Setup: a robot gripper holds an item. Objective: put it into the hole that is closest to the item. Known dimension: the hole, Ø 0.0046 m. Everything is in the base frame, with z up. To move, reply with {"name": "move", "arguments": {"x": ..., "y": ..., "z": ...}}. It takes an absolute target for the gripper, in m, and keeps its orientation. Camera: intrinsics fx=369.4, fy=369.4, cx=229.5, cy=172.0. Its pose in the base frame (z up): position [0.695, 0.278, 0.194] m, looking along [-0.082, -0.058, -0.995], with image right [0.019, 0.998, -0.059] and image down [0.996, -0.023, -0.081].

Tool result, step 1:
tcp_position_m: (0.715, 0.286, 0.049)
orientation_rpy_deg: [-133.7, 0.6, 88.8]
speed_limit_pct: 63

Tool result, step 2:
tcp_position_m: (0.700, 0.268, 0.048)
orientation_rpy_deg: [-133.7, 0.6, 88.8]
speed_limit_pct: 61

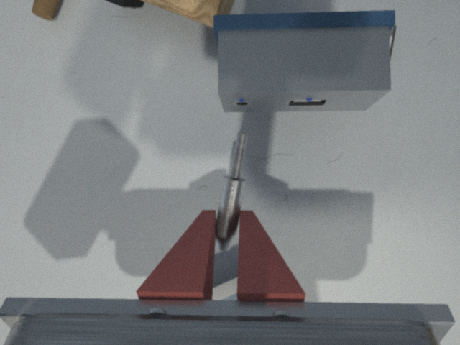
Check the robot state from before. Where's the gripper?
(0.700, 0.268, 0.048)
